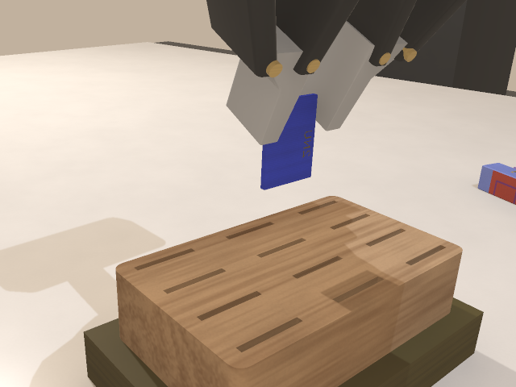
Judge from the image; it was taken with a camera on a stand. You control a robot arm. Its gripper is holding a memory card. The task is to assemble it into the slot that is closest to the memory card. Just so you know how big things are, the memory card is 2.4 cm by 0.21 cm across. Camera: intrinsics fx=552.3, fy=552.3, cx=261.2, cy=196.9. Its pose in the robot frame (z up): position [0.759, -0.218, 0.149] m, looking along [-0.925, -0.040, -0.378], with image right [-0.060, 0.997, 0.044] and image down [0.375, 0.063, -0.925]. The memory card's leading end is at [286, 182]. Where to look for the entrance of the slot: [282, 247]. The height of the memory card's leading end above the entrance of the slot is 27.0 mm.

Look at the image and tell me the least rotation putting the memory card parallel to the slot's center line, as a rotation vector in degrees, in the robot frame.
[0, 0, 0]
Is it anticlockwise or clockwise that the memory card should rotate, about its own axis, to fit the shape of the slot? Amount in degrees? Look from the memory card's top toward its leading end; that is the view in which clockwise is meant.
0°
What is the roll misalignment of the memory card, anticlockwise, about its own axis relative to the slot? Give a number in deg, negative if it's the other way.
0
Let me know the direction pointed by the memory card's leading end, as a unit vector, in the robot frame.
[0.00, 0.00, -1.00]
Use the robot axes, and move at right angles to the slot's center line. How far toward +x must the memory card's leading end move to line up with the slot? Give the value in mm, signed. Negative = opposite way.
0.0
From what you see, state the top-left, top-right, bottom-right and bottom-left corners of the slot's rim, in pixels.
[256, 255], [302, 237], [306, 240], [261, 257]
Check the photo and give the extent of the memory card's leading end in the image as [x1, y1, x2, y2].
[260, 175, 310, 190]
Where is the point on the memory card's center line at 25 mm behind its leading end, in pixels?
[290, 116]
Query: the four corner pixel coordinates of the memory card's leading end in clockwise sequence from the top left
[260, 188], [307, 175], [310, 177], [264, 190]
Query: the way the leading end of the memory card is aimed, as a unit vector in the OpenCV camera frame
[-0.04, 0.92, 0.38]
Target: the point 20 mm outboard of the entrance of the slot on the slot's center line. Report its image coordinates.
[285, 200]
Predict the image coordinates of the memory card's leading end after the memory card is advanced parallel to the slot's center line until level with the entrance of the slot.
[282, 247]
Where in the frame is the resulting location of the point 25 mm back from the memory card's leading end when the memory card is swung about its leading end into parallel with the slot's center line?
[290, 116]
